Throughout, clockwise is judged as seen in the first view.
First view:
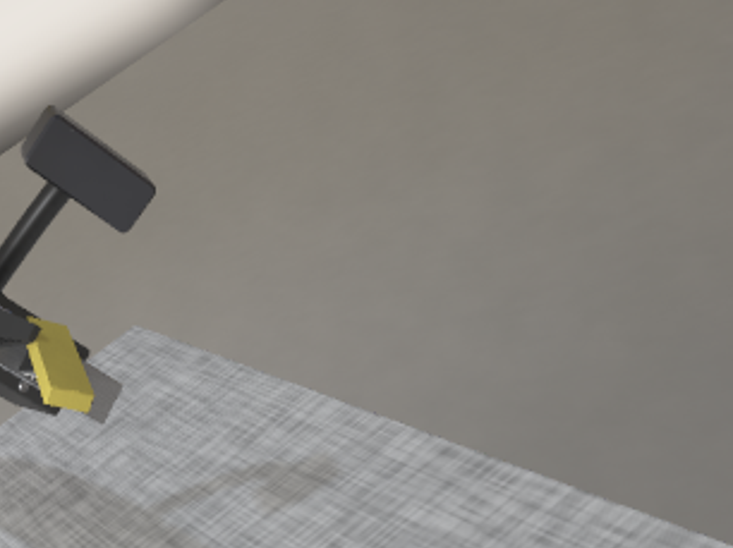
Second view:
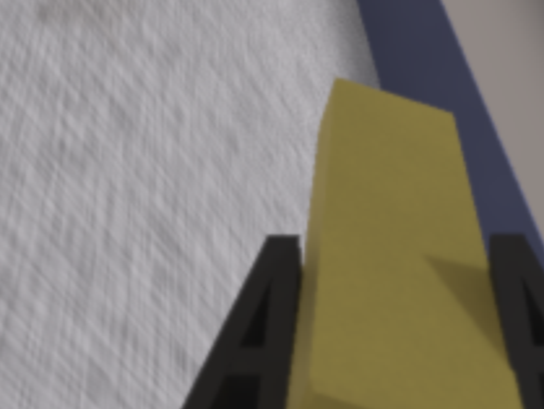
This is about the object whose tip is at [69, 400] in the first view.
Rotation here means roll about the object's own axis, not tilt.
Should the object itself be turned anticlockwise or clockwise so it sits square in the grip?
clockwise

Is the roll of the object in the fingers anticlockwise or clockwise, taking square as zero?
anticlockwise

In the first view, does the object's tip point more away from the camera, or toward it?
toward
